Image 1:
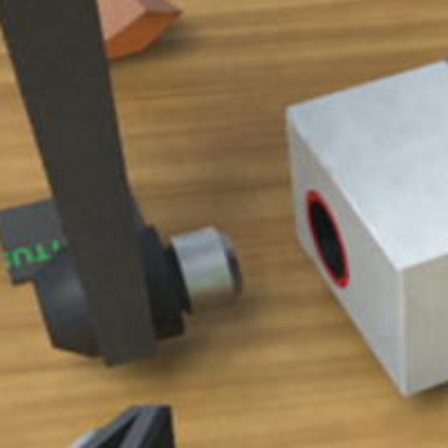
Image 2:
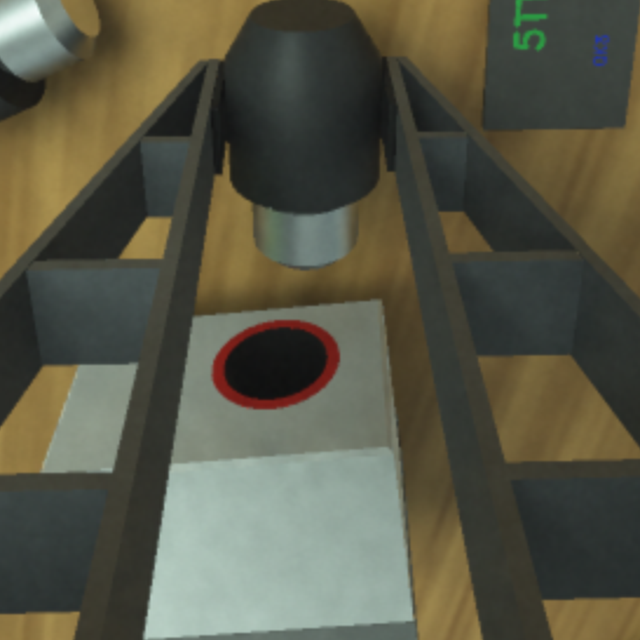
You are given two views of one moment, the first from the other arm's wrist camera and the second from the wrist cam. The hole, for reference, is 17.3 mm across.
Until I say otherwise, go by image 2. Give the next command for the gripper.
Tilt the grasped workpiece's tail end 7 degrees left, pivoting on its tip. Move the grasped workpiece 7.9 mm left and 4.0 mm to the near side. Then slide it straight in.
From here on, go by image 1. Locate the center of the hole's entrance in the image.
(327, 239)
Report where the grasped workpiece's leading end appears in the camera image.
(234, 263)
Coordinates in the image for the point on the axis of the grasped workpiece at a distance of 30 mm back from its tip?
(90, 299)
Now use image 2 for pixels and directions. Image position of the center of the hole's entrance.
(275, 361)
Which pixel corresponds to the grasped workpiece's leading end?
(306, 248)
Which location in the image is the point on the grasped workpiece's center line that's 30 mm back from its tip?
(303, 77)
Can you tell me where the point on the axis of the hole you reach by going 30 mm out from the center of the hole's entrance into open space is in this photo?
(247, 206)
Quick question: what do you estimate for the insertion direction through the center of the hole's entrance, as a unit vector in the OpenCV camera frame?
[0.12, 0.90, 0.42]
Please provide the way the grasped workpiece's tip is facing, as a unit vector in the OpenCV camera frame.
[0.01, 0.91, 0.42]
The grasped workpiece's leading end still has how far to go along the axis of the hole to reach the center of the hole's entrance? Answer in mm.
18.0 mm
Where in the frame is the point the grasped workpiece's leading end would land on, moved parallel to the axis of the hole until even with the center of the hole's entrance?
(319, 337)
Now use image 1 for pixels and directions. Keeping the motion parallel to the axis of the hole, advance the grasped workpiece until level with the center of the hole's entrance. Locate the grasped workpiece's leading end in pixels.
(314, 236)
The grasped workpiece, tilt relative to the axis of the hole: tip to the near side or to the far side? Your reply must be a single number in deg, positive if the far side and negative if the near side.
-5
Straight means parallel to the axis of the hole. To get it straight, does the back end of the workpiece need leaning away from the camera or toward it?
Toward the camera
